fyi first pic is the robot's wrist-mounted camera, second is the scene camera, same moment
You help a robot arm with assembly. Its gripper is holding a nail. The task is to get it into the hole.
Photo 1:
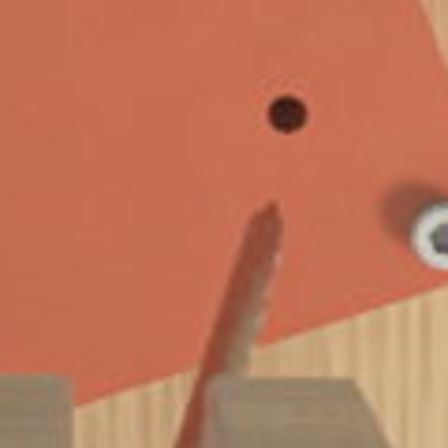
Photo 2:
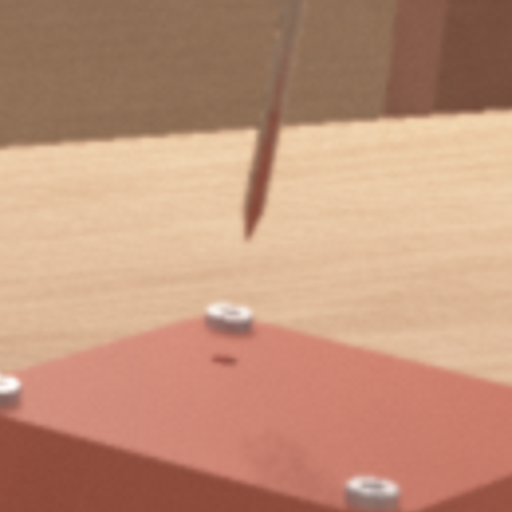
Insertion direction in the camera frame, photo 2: [-0.07, 0.93, 0.36]
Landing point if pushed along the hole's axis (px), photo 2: (233, 364)
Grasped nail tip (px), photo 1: (273, 203)

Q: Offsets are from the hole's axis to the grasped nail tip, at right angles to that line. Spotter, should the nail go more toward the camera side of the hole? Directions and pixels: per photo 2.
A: No
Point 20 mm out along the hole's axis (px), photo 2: (241, 210)
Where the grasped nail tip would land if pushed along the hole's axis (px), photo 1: (265, 114)
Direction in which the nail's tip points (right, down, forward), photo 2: [-0.13, 0.85, 0.51]
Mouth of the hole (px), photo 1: (287, 114)

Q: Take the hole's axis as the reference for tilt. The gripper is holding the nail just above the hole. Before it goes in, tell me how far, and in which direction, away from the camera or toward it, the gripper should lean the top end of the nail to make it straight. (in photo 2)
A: 9 degrees, away from the camera

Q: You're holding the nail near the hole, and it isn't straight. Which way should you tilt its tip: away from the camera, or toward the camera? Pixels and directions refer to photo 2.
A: toward
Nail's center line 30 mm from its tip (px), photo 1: (205, 429)
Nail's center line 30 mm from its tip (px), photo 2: (290, 23)
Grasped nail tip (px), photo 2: (247, 241)
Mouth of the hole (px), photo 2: (224, 360)

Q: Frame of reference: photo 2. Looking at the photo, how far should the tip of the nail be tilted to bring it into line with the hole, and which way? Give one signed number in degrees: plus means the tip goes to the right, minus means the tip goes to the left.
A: 5°

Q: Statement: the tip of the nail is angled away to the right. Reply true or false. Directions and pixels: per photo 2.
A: false

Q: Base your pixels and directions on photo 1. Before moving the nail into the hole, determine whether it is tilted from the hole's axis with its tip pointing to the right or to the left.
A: Right

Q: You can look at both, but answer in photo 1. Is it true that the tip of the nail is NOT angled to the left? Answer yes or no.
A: yes
